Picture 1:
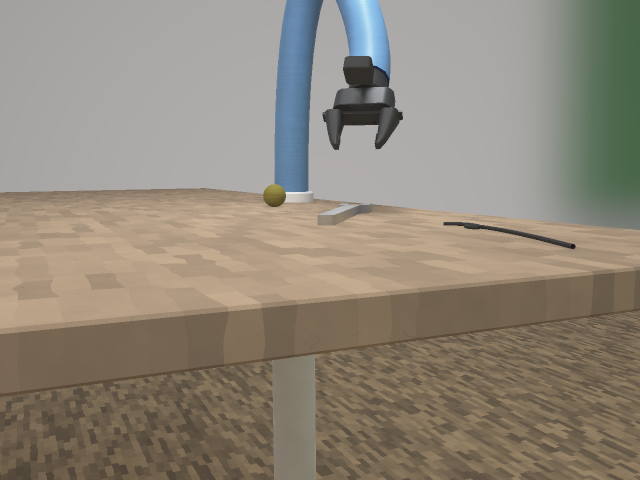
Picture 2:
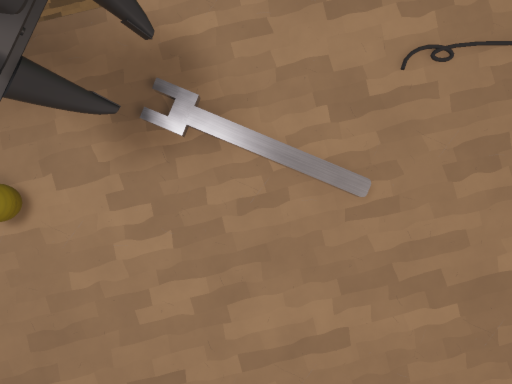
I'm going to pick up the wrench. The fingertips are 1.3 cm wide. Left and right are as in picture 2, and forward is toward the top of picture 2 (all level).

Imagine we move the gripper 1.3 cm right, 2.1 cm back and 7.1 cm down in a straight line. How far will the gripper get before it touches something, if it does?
All the way
